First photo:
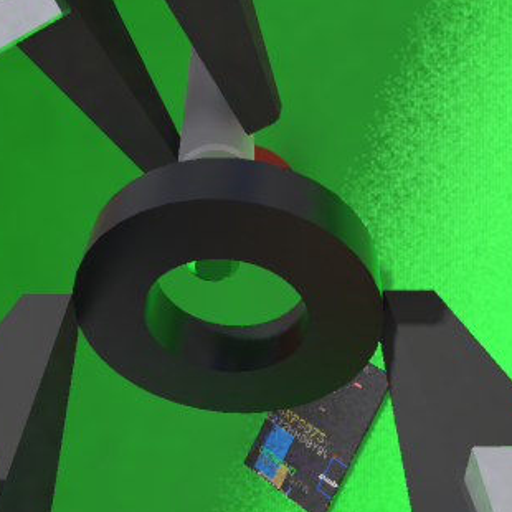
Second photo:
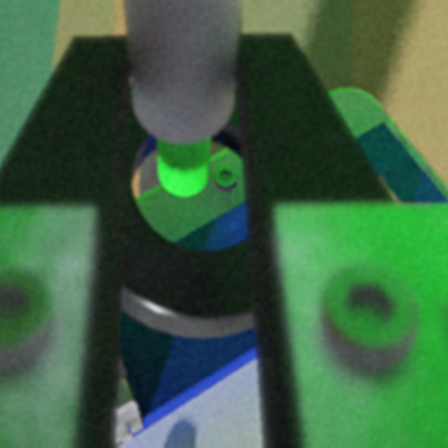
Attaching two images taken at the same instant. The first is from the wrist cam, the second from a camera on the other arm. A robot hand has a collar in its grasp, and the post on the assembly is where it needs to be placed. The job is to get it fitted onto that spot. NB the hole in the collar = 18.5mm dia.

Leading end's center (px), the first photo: (230, 273)
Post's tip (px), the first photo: (212, 266)
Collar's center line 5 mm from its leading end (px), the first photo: (227, 304)
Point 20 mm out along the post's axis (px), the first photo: (208, 397)
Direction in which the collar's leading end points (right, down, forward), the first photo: [0.11, -0.61, 0.78]
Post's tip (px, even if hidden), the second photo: (184, 174)
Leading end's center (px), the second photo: (202, 178)
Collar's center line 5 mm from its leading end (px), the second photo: (198, 194)
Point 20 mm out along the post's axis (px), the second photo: (185, 234)
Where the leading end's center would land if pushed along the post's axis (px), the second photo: (202, 171)
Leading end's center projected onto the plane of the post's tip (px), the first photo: (230, 261)

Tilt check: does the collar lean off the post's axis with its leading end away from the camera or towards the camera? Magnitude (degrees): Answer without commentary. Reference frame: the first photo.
3.8° towards

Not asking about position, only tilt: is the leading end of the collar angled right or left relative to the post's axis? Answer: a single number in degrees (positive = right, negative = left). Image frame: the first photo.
4.6

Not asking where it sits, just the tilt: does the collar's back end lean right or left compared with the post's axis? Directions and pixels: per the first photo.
Left

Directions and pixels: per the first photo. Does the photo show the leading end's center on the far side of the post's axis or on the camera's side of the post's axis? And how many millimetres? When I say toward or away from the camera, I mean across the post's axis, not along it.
0.9 mm to the camera's side

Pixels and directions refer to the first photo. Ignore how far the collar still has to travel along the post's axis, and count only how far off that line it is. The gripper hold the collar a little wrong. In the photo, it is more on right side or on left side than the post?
Right side

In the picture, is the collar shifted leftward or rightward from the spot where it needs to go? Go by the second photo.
It's shifted rightward.

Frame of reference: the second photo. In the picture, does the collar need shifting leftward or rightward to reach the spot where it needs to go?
It needs shifting leftward.
